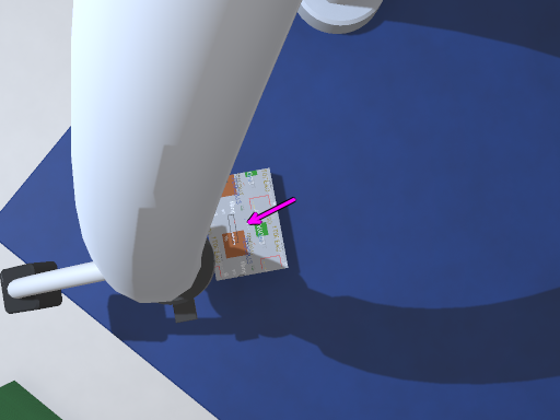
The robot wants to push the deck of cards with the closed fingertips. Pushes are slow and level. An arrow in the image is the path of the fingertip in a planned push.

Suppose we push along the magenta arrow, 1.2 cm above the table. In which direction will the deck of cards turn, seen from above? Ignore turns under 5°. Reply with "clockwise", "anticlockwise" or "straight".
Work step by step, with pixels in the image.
The push goes from (293, 199) to (249, 222).
In the image, it goes mostly left.
The center of mass is at (242, 225).
The push's line passes through the center of mass.
Pushing left, through the center of mass, slides it with almost no turn.
Answer: straight
